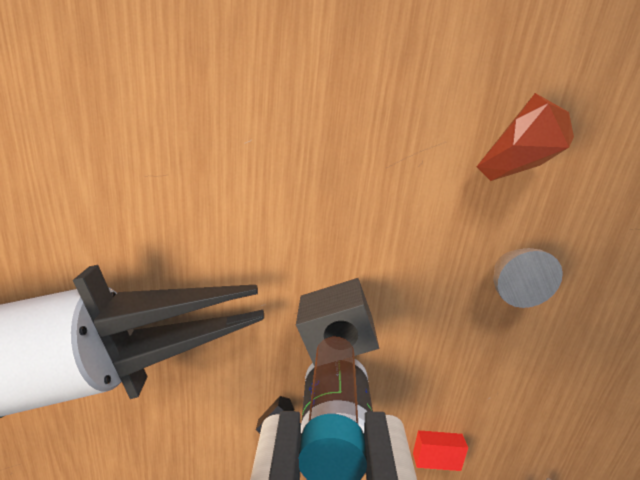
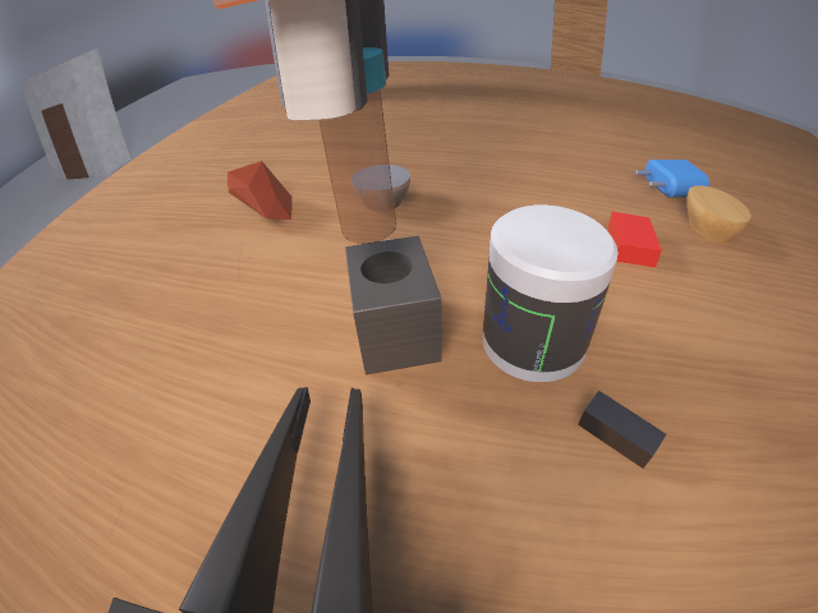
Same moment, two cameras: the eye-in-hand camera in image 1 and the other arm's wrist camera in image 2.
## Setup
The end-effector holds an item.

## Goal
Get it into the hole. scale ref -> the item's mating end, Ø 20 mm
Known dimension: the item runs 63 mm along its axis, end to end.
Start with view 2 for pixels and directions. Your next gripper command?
Swing the item's rear end 2 deg right, pivoting on its leading end. Move the item 4.8 mm right and 2.5 mm away from the camera. Then push it straight in.
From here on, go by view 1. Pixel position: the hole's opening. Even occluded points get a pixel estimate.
[340, 335]
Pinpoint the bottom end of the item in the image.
[335, 351]
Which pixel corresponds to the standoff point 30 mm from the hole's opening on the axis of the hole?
[342, 371]
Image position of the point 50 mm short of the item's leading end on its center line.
[333, 432]
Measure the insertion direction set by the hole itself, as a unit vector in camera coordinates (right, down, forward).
[0.02, -0.33, 0.94]
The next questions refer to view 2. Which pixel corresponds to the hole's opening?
[386, 266]
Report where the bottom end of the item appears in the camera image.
[369, 228]
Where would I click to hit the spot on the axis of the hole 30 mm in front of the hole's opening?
[379, 200]
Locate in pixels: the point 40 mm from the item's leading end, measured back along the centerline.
[352, 125]
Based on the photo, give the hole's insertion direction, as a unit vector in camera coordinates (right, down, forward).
[0.04, 0.73, 0.68]
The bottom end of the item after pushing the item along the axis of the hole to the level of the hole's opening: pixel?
[374, 272]
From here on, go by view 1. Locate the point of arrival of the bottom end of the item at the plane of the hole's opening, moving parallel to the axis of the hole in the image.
[334, 329]
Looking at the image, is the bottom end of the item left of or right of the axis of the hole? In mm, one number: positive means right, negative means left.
-3.5
